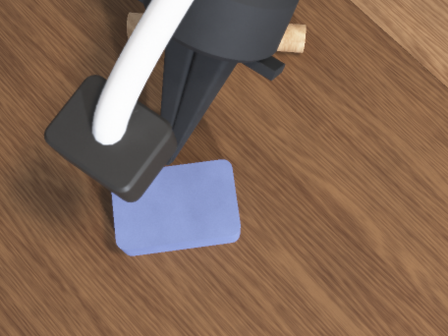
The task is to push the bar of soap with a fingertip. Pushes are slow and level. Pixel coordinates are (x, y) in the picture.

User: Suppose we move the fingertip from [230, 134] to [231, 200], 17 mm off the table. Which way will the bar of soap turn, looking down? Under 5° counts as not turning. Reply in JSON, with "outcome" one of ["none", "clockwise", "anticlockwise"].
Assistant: {"outcome": "clockwise"}
